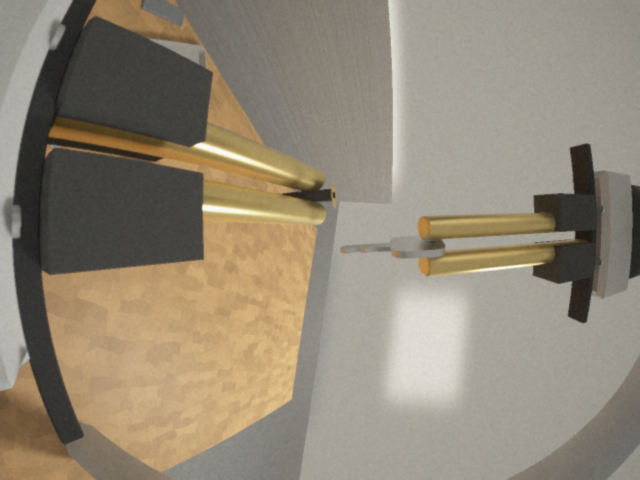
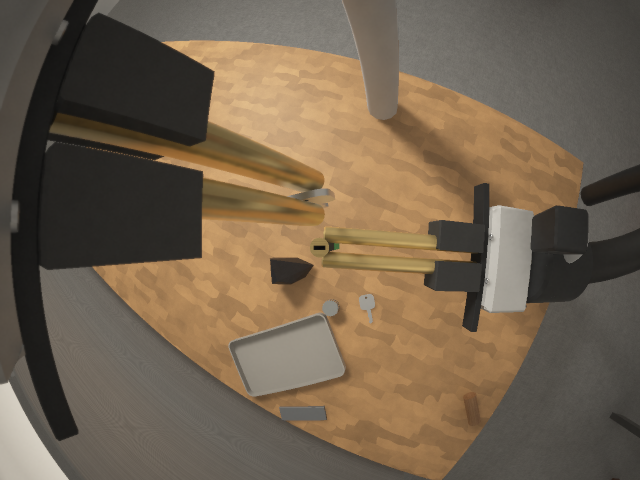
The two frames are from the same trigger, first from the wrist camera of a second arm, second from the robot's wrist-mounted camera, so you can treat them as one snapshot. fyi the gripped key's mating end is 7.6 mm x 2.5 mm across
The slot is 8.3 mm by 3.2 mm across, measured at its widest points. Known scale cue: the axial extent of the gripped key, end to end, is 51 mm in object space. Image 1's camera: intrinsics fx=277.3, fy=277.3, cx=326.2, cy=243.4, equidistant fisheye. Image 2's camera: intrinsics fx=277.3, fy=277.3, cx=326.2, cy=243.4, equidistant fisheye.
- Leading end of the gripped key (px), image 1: (340, 249)
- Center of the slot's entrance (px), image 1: (334, 195)
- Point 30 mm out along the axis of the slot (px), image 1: (392, 191)
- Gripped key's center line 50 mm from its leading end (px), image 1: (439, 244)
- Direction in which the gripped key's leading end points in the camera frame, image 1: [-0.98, 0.05, 0.21]
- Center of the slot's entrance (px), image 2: (319, 247)
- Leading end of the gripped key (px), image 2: (324, 206)
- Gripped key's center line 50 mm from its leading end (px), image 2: (302, 196)
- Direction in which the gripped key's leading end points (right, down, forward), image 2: [0.21, -0.04, 0.98]
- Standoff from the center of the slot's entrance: 3 mm
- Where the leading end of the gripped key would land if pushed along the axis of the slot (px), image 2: (325, 206)
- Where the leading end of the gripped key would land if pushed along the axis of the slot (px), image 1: (335, 249)
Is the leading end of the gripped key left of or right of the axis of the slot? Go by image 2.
Right
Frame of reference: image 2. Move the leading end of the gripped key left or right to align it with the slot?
Left
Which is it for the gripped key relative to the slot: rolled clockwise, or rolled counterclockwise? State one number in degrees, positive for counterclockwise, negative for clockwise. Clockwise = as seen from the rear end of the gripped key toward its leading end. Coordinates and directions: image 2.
10
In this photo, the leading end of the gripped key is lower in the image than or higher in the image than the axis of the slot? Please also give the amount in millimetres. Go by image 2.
Higher, 28 mm
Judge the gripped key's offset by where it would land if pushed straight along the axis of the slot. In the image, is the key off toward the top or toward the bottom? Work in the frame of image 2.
Top
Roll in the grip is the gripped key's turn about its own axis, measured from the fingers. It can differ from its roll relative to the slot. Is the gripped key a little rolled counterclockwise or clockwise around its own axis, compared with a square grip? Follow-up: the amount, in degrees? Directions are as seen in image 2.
Counterclockwise, 10°
